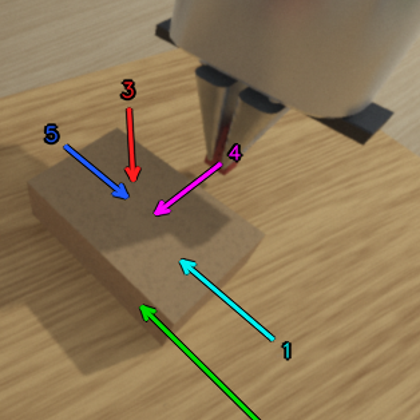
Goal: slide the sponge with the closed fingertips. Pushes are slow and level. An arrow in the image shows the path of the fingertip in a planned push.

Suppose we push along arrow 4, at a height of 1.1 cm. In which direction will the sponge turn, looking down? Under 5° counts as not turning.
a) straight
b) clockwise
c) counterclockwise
a

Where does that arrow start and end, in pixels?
From (219, 164) to (156, 213)
